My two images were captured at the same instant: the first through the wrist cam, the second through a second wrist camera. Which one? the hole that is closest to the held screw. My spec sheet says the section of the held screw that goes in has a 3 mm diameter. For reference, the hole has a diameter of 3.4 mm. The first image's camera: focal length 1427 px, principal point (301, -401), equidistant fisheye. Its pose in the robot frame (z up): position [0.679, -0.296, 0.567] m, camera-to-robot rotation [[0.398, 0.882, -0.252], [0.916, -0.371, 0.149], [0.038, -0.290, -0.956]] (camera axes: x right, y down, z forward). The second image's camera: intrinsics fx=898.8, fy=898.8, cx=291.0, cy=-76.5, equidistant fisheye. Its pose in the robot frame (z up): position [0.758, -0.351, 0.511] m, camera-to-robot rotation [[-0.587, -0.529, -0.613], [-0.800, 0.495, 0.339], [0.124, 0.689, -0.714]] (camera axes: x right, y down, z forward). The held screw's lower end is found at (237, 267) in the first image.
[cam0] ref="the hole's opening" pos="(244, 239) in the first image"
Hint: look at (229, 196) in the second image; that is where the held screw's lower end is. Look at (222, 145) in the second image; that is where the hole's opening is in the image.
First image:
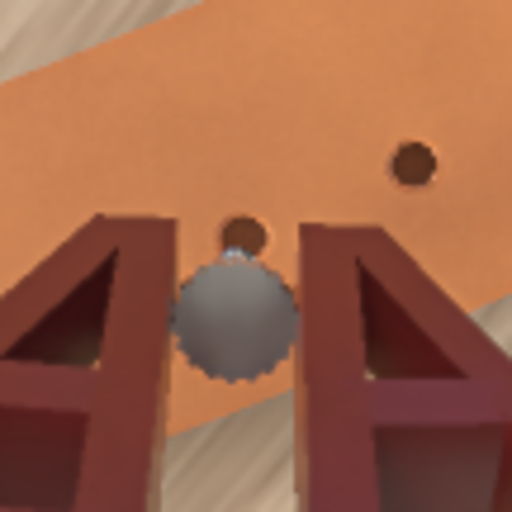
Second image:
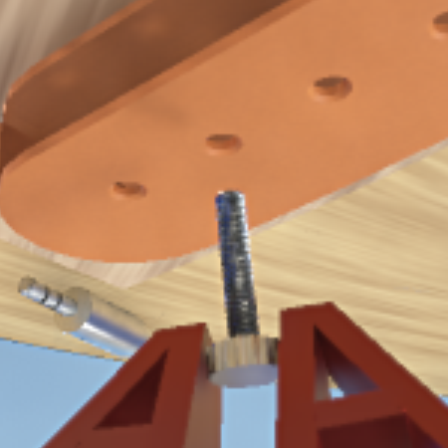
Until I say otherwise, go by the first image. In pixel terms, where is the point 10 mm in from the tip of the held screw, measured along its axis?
(236, 294)
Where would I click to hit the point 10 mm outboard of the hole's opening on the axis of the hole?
(244, 261)
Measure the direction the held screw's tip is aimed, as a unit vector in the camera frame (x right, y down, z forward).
[-0.04, 0.29, 0.96]
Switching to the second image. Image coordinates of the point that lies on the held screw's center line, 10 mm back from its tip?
(238, 287)
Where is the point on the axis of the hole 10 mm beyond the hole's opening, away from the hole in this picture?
(230, 229)
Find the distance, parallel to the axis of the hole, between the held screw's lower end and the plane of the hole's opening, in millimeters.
6.8 mm
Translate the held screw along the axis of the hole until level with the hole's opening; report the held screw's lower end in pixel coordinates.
(224, 139)
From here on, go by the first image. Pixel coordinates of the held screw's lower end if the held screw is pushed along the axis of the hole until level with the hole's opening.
(237, 252)
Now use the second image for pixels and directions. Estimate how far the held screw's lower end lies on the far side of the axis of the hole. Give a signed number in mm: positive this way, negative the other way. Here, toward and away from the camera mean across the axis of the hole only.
-1.1
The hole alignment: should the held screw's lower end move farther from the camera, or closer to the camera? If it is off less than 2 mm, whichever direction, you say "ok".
ok
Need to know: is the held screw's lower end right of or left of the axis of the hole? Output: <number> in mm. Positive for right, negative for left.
0.3
